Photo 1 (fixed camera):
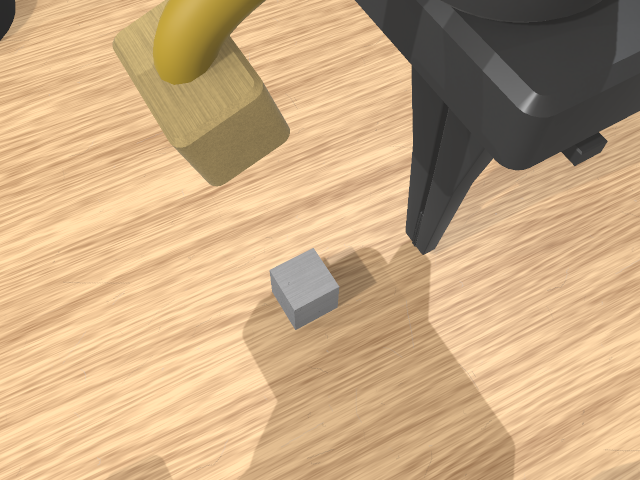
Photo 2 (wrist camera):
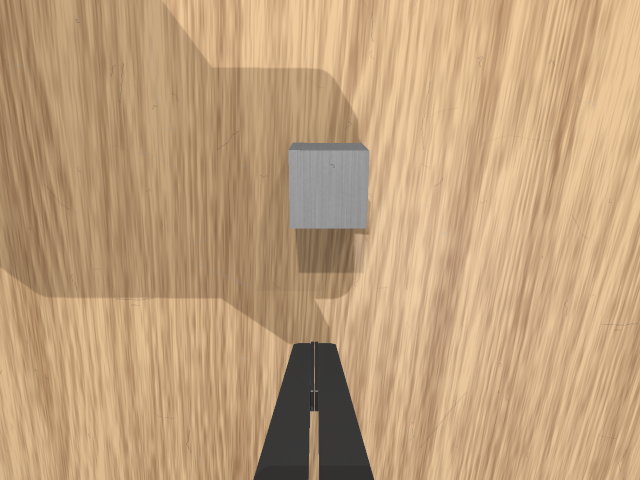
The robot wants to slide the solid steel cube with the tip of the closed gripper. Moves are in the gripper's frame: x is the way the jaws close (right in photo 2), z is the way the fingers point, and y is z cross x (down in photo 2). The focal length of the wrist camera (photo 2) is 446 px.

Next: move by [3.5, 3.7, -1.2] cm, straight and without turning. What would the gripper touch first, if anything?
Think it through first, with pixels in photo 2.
Path of the gripper's tip: [314, 350] to [414, 461]
Height above the table: 0.6 cm to 1.8 cm
Nothing is in the way.
Answer: Nothing
